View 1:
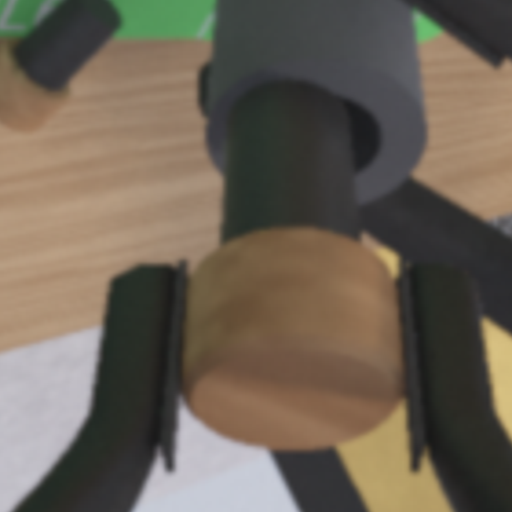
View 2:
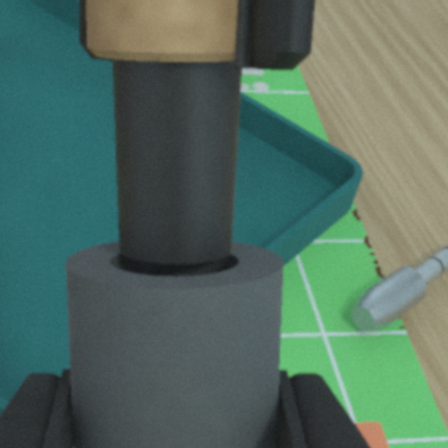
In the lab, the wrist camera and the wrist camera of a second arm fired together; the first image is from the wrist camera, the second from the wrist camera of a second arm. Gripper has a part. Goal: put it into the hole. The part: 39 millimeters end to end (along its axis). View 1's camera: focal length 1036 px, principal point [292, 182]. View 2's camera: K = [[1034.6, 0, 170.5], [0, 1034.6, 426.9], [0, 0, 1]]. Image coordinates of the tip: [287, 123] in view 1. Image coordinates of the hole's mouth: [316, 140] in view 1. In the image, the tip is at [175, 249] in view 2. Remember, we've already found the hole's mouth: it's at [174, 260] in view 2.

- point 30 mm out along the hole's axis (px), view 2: [174, 13]
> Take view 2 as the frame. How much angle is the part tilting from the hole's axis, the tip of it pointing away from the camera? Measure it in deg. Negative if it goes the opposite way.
0.8
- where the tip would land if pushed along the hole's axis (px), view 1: [287, 122]
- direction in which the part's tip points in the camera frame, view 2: [-0.01, 0.92, 0.40]
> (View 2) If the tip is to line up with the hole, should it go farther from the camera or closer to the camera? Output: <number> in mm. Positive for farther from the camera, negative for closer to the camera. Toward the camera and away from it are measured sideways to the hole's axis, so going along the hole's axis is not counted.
-5.0
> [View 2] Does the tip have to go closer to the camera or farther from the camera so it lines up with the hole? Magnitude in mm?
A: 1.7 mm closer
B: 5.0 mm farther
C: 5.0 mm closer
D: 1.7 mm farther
C
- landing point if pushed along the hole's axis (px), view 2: [175, 252]
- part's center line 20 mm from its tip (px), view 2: [177, 95]
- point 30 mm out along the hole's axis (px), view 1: [320, 342]
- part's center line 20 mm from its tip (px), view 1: [290, 251]
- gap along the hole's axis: 0.3 mm
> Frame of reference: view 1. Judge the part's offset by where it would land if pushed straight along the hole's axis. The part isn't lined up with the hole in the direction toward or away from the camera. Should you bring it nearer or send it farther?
Farther
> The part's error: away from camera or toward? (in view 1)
Toward the camera.
